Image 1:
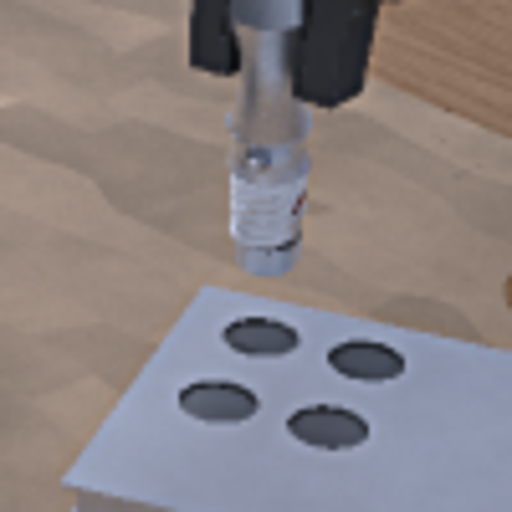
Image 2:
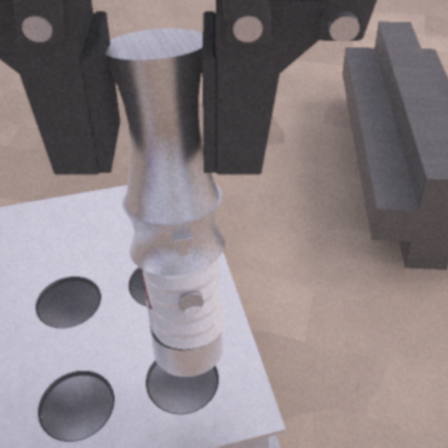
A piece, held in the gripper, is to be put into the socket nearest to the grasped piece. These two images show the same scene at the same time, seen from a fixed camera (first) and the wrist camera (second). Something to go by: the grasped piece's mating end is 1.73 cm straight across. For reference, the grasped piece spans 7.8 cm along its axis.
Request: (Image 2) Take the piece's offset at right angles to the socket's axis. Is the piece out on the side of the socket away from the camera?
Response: No

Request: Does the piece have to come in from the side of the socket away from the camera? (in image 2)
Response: No

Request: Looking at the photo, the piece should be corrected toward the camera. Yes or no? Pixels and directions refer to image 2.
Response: No

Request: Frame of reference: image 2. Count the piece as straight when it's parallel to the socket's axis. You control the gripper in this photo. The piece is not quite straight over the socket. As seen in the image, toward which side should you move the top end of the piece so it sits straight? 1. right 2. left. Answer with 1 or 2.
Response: 1

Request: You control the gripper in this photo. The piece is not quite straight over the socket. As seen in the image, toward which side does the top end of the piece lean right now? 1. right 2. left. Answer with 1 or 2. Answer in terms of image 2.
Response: 2

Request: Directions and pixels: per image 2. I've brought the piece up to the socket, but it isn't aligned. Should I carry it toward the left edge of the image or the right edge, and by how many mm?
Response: The left edge, 2 mm

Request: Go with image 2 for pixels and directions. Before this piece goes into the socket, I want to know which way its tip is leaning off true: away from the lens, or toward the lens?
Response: Toward the lens

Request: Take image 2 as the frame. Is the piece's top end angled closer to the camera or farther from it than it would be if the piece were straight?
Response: It's angled farther from the camera.
